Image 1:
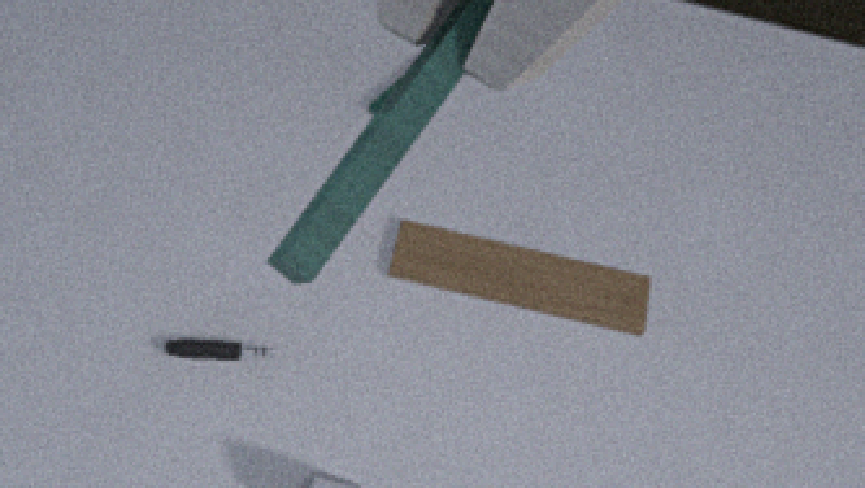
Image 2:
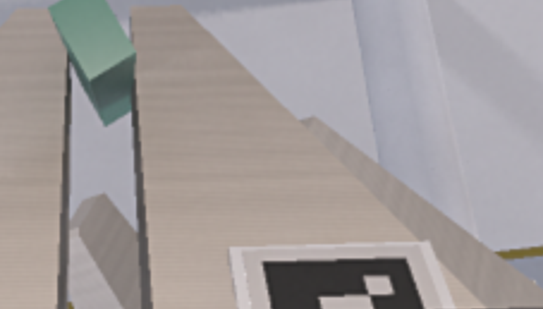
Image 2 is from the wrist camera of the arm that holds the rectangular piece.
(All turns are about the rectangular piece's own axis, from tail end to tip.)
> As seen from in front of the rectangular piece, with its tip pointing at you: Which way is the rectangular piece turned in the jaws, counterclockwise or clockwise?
clockwise
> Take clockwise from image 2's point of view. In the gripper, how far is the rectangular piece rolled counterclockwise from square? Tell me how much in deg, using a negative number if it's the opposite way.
29
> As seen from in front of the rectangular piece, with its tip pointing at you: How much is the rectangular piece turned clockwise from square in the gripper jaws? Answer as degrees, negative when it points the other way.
29
